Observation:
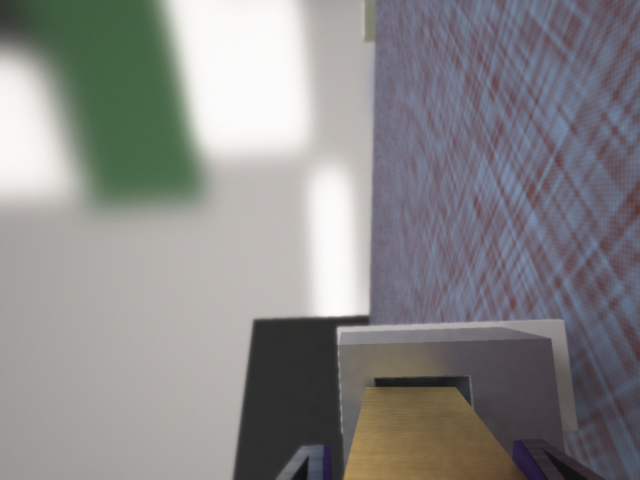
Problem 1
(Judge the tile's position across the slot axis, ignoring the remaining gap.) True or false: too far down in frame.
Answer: True

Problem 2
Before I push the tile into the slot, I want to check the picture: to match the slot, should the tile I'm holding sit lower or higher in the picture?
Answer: higher

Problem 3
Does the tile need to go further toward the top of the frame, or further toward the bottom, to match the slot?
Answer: Further toward the top

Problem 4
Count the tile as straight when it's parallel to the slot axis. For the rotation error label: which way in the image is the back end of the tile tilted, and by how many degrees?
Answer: Left, 5°

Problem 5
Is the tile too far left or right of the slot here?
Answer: left

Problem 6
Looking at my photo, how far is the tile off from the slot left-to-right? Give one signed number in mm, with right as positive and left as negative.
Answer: -4.2 mm
